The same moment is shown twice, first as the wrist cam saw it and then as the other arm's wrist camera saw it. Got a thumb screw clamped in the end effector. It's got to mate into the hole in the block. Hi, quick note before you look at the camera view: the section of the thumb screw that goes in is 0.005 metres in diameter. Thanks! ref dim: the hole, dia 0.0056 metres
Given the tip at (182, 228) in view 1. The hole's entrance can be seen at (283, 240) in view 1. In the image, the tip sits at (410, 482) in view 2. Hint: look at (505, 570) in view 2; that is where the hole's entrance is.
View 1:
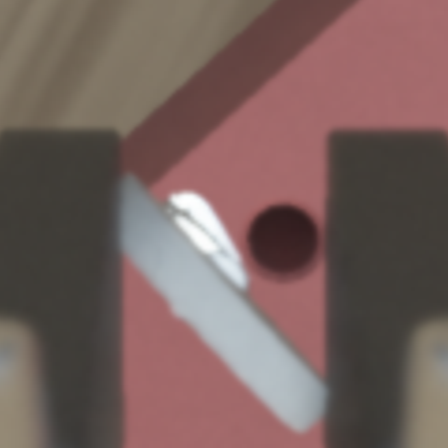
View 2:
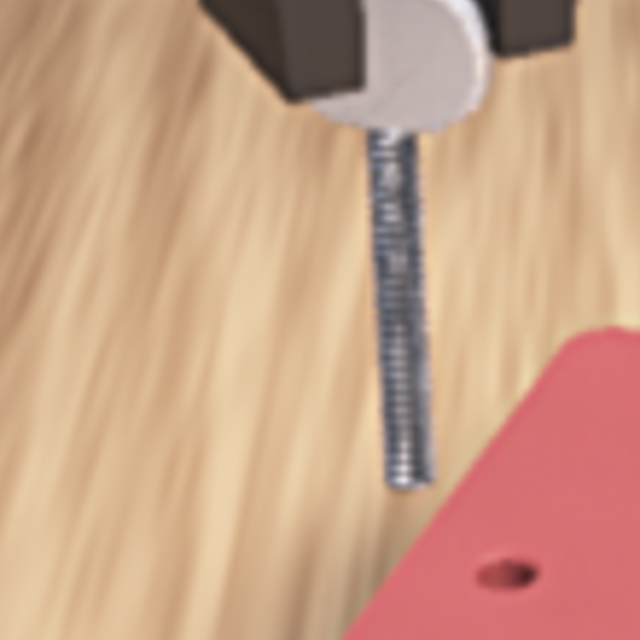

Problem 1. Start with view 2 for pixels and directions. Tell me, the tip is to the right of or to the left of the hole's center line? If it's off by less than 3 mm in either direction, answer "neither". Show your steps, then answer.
Tip at (410, 482), hole at (505, 570)
Gap along the axis ≈ 10.0 mm
Pushed straight in, it lands at (415, 574)
Its miss has a component of 89.8 px left
Scale that way ≈ 10.72 px/mm
Offset = 89.8 / 10.72 = 8.4 mm
Answer: Left
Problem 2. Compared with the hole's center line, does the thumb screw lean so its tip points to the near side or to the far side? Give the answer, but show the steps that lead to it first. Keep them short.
Tip at (410, 482)
30 mm back along its center line: (392, 158)
If it were straight, that would be at (391, 178)
The difference has a component of 22.8 px to the far side
At about 5.1 px/mm, that's 22.8 / 5.1 = 4.5 mm
Its tail end leans asin(4.5 / 30) = 9° that way, so its tip points to the near side
Answer: Near side
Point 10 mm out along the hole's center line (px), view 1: (286, 274)
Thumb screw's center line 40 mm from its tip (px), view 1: (216, 305)
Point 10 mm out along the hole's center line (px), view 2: (502, 479)
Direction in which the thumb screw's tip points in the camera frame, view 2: [0.00, 0.87, 0.49]
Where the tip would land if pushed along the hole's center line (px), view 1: (184, 196)
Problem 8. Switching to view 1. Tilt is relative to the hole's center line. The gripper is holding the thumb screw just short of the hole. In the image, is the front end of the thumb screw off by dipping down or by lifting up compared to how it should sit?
down
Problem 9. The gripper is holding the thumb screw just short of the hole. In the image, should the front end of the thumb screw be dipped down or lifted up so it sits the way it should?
up
